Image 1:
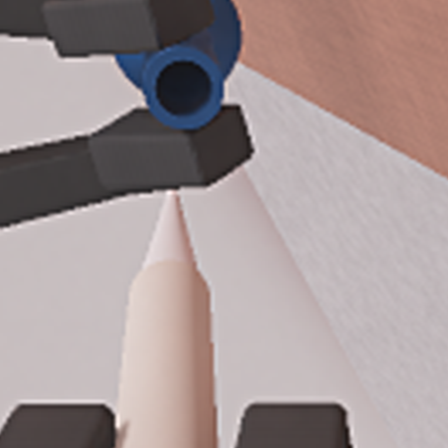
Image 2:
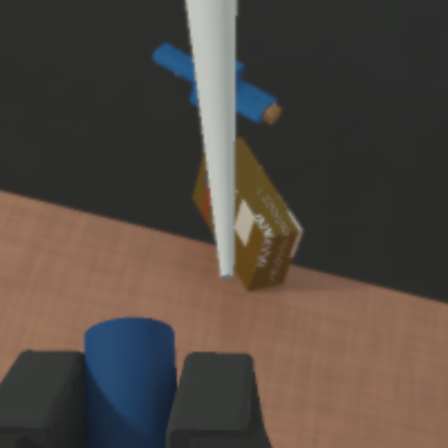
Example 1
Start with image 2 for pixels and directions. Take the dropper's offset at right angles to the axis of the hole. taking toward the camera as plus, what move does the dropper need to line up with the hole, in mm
-7 mm
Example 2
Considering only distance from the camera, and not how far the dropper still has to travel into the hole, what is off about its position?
It is too close to the camera
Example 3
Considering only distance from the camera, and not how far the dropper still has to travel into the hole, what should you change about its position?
Move it farther from the camera
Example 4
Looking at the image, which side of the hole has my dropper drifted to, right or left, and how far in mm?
Right, 14 mm
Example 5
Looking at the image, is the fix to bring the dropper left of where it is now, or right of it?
The fix is to bring it left.
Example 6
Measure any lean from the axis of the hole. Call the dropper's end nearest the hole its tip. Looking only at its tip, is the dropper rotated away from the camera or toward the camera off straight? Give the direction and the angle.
Away from the camera, 2°
